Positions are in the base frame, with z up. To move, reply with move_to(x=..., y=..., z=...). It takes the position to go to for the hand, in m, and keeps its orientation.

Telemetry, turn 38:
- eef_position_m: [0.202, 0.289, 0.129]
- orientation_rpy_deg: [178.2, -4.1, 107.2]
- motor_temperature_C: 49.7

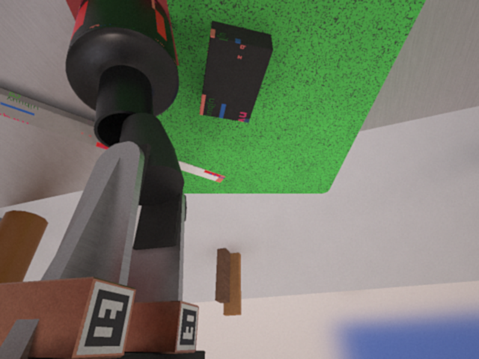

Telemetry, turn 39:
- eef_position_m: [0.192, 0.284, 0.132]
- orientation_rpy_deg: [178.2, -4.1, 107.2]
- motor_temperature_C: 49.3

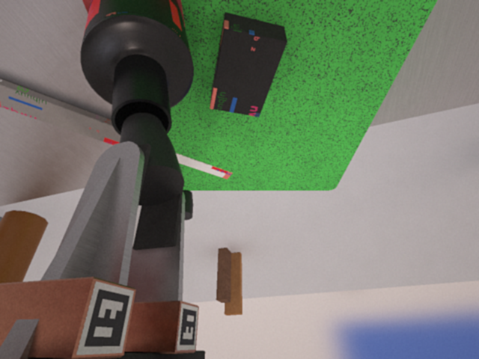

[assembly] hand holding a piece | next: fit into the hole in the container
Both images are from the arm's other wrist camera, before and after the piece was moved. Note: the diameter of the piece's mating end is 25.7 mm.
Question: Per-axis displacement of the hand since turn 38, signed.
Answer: [-0.010, -0.005, 0.003]
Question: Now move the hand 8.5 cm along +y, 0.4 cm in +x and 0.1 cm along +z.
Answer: move_to(x=0.196, y=0.369, z=0.133)
